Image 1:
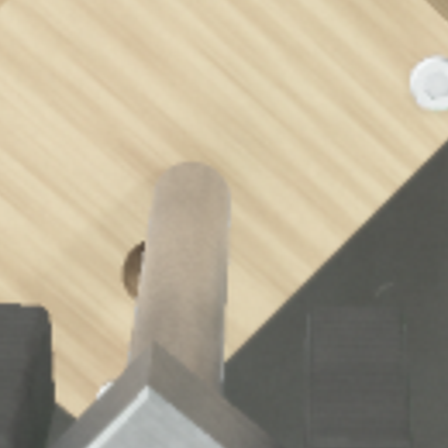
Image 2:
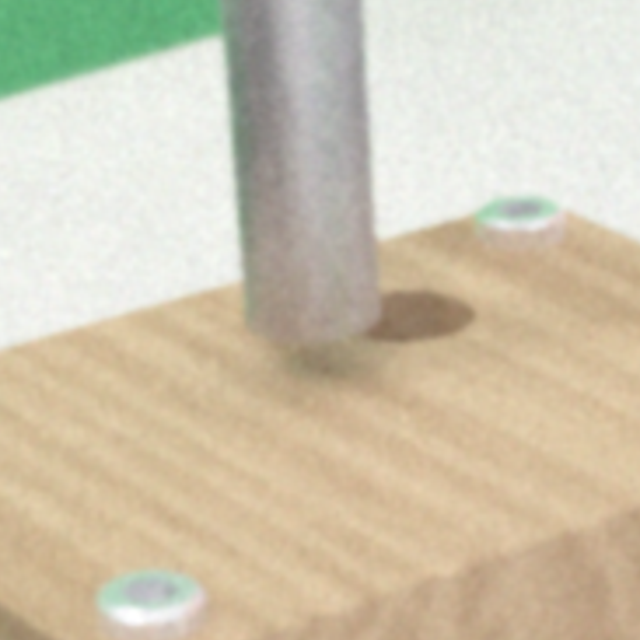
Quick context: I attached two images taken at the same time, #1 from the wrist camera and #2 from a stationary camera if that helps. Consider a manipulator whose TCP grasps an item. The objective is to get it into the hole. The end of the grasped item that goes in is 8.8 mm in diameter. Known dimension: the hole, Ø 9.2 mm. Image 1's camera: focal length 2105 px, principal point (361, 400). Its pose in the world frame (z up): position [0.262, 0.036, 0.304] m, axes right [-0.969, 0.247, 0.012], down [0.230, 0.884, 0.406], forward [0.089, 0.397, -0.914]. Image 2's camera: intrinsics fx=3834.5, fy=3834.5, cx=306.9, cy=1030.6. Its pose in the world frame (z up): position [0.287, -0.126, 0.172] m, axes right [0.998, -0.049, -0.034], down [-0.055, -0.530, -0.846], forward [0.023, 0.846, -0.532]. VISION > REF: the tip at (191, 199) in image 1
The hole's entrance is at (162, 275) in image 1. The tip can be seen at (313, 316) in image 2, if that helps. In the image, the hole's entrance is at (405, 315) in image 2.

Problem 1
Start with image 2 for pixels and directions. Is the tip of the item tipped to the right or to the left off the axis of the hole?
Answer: Right
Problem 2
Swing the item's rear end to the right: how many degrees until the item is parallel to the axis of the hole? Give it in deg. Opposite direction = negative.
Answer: 2
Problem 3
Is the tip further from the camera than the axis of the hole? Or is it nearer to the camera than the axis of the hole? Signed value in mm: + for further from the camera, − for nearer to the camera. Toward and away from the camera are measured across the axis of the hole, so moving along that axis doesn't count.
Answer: -9.5
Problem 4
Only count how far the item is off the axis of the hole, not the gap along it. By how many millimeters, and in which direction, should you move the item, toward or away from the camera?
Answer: 9.5 mm away from the camera
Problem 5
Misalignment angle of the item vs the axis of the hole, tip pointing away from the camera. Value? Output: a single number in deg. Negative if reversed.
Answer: 0
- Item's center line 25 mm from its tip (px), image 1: (184, 276)
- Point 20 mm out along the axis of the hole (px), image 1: (148, 341)
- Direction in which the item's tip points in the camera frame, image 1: [-0.04, -0.40, 0.92]
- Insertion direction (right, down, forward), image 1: [-0.01, -0.41, 0.91]
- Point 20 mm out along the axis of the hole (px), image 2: (399, 18)
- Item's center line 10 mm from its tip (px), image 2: (302, 165)
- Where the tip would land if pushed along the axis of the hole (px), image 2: (315, 373)
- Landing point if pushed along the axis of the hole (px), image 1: (194, 188)
